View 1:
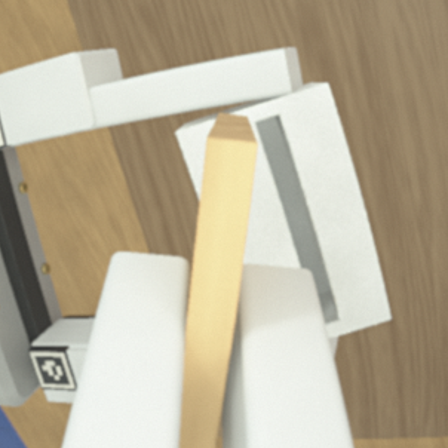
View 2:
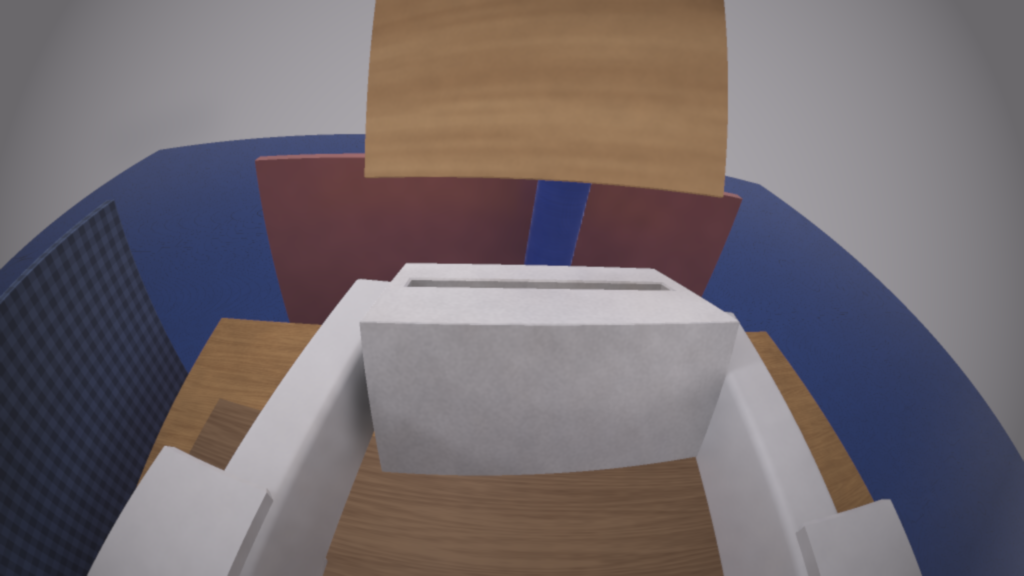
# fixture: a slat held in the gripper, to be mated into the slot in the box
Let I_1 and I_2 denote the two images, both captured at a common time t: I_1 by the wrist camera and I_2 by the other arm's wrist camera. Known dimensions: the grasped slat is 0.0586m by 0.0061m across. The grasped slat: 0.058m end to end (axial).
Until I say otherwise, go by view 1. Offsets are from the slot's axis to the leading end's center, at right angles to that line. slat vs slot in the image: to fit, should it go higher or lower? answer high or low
low

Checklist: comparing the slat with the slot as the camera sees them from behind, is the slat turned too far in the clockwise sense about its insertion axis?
Yes

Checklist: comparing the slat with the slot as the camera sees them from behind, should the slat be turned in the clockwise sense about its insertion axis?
No

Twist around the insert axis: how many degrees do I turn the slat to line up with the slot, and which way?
25°, counterclockwise

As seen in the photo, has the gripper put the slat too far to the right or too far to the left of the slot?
It has put it too far to the left.
